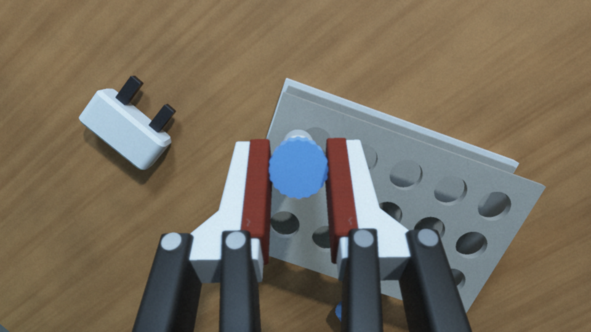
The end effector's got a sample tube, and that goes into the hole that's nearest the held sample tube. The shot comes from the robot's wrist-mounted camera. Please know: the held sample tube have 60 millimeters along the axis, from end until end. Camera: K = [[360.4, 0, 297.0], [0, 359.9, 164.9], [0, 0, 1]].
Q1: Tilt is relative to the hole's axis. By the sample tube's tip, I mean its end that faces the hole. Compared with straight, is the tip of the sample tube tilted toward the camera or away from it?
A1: The tip is tilted 8.9° away from the camera.
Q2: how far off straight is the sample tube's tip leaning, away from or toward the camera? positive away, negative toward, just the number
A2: +8.9°
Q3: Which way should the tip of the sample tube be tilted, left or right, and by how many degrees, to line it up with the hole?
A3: Right, 2.4 degrees
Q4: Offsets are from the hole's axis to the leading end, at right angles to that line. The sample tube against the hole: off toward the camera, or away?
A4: away
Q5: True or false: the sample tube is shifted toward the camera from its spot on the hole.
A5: False
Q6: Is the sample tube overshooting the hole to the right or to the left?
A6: left
